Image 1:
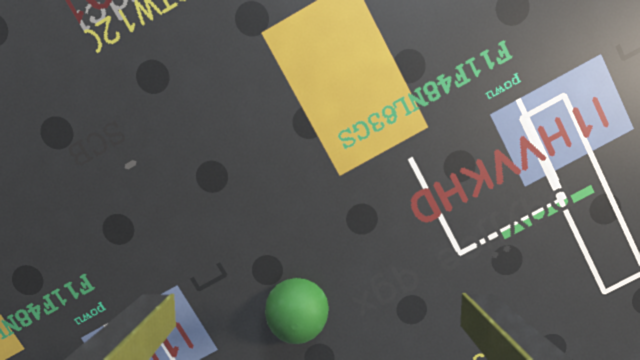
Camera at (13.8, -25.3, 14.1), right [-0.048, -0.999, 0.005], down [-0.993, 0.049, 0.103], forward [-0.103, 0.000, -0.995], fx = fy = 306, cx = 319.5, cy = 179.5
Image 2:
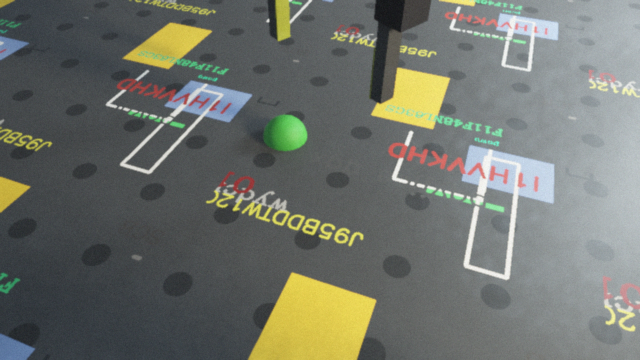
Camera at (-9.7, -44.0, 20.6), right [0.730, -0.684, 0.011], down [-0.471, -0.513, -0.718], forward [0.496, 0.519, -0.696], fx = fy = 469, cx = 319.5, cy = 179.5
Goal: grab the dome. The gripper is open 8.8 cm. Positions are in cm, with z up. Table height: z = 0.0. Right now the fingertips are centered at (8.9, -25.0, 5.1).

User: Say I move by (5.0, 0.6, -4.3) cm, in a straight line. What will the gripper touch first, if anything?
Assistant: Nothing

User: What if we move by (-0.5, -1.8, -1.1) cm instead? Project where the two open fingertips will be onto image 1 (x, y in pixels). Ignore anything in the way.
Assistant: (242, 304) and (496, 304)

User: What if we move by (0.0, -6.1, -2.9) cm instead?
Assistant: (361, 264) and (579, 264)

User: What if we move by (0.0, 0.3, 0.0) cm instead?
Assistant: (165, 310) and (450, 309)

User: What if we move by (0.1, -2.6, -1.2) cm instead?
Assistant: (266, 286) and (521, 286)

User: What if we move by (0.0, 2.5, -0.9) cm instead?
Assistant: (114, 299) and (374, 298)
